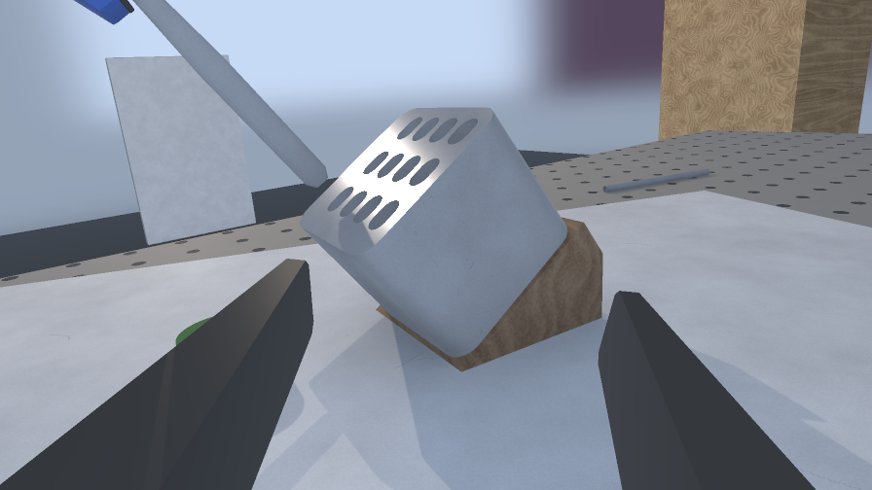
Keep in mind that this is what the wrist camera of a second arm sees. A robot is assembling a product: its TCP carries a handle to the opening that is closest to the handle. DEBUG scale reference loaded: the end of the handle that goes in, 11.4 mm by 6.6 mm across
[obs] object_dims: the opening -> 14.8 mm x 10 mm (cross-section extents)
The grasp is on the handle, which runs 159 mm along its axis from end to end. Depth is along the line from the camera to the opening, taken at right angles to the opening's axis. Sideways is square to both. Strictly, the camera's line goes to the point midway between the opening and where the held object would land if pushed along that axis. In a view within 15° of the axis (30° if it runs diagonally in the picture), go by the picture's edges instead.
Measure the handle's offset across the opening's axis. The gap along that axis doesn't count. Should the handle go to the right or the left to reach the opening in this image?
The right
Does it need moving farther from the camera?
No.
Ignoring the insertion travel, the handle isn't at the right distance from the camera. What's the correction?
Bring it closer to the camera.
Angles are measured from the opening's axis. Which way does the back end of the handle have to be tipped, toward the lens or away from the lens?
Toward the lens
